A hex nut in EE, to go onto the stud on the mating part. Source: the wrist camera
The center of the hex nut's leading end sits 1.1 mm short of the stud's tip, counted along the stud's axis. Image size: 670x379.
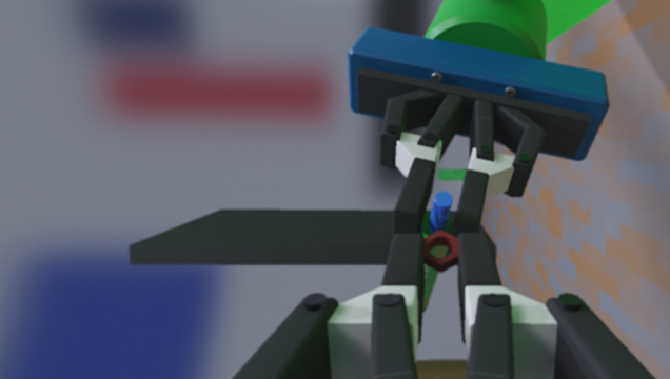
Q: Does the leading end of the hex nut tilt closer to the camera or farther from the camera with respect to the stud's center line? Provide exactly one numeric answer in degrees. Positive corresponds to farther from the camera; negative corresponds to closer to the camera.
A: -7
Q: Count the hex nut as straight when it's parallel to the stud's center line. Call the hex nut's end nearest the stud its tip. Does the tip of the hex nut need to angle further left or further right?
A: Further left
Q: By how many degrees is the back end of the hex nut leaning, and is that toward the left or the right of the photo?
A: 9°, toward the left.
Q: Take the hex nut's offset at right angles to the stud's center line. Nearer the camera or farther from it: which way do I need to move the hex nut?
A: Farther from it.
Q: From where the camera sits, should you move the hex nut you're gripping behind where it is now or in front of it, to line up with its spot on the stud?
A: Behind
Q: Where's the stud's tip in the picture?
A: [443, 198]
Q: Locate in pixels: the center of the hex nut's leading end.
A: [441, 255]
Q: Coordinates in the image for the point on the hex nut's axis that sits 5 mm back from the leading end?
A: [441, 246]
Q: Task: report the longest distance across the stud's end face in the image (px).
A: 18
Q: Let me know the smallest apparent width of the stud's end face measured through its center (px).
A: 16
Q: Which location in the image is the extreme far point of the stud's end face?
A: [445, 191]
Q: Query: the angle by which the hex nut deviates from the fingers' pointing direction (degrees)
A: 56
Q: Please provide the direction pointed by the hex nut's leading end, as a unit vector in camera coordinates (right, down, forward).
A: [0.02, 0.67, 0.74]
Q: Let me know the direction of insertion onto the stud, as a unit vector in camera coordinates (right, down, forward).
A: [-0.09, 0.54, 0.83]
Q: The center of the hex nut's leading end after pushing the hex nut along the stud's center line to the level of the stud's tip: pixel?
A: [440, 257]
